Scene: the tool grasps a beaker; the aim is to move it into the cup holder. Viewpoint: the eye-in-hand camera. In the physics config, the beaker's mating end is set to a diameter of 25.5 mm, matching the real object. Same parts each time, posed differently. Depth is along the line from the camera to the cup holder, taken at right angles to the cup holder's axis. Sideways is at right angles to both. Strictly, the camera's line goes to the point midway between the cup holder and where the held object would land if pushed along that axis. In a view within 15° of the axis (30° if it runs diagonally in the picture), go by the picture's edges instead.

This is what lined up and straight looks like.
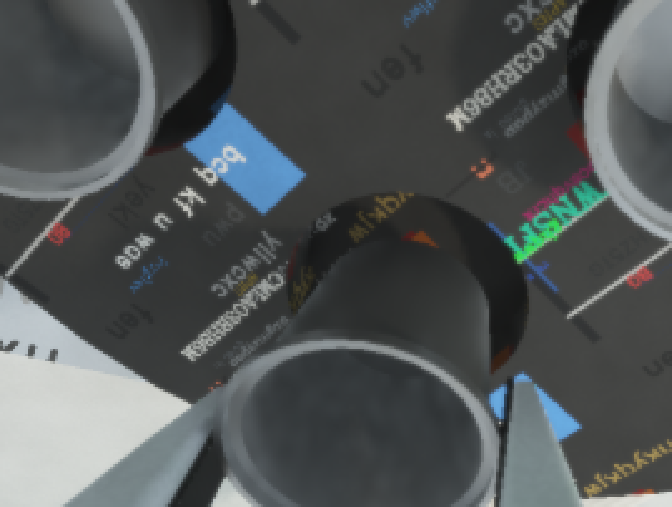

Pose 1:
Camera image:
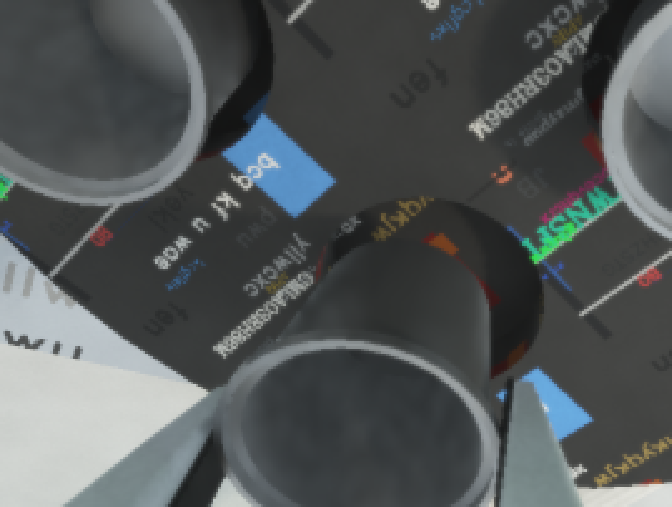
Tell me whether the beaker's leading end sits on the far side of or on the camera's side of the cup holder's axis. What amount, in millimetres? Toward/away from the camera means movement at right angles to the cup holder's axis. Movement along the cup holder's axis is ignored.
camera's side, 2.5 mm

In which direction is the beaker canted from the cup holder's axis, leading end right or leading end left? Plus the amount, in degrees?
0°
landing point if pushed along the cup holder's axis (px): (415, 283)
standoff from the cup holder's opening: 8.3 mm

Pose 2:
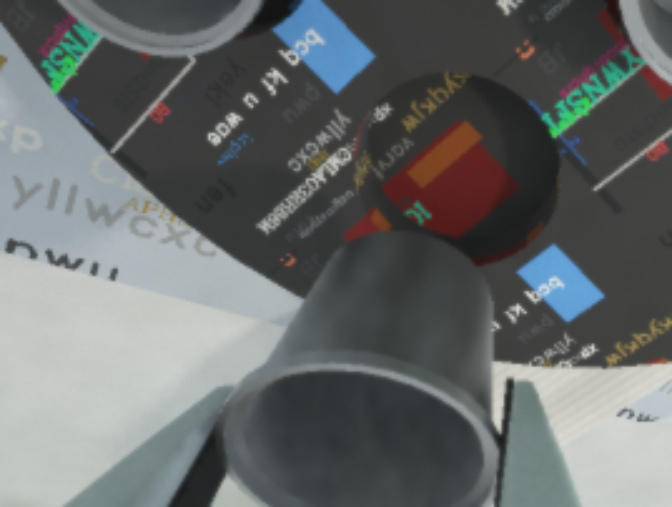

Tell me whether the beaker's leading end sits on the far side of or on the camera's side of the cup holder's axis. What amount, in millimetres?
far side, 8.3 mm
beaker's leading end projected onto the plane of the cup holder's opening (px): (436, 212)
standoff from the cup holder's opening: 30.0 mm

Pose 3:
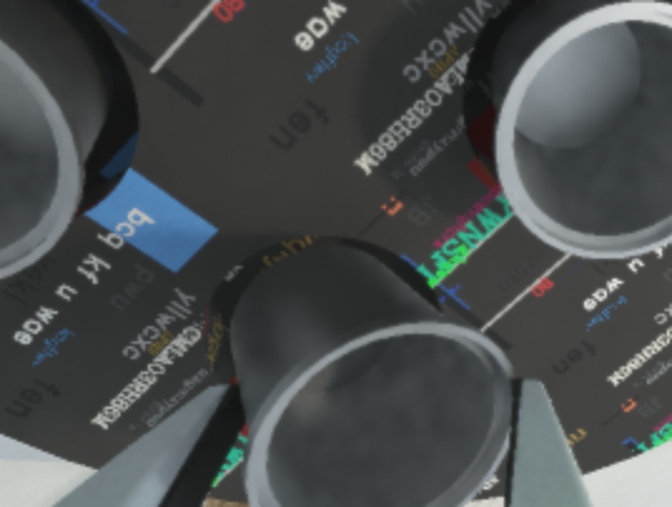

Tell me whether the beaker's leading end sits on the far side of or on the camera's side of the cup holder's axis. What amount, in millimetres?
camera's side, 7.5 mm

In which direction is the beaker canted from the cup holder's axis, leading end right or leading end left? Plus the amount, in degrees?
left, 18°
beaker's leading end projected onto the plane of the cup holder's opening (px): (323, 299)
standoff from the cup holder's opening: 6.9 mm

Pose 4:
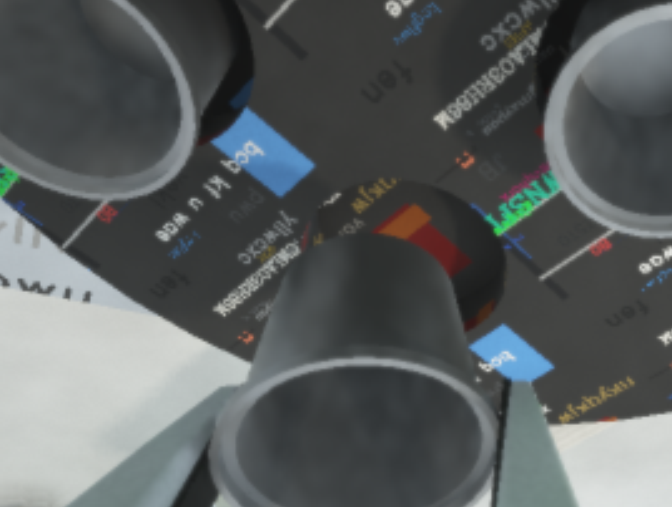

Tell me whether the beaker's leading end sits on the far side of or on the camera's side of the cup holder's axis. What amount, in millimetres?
camera's side, 9.7 mm

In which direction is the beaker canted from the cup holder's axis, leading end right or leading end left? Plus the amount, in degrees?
left, 9°
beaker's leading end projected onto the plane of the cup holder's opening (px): (394, 220)
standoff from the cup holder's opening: 22.5 mm

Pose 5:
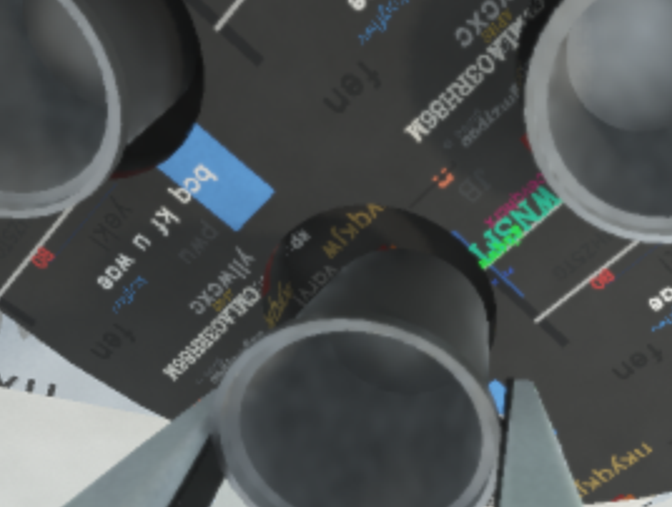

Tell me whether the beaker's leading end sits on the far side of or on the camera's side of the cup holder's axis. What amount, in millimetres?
camera's side, 2.5 mm

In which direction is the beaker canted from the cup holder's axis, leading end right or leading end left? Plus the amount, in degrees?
right, 1°
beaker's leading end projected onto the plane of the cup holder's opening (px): (410, 309)
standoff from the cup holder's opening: 4.8 mm

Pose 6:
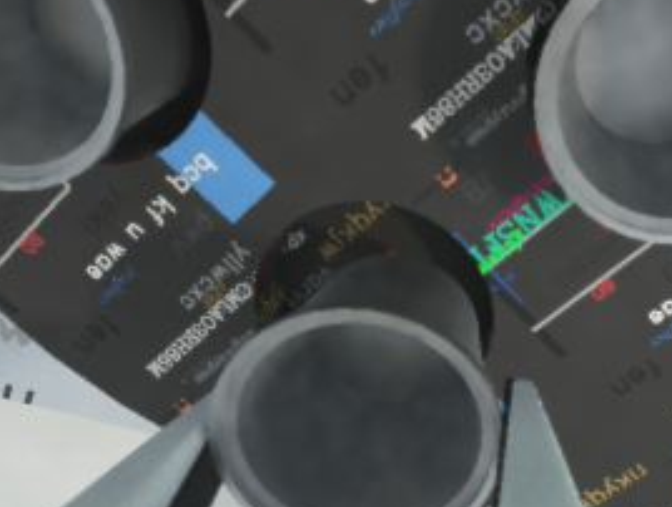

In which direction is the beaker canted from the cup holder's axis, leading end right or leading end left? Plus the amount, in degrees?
left, 2°
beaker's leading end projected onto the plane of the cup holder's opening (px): (398, 325)
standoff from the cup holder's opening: 2.3 mm
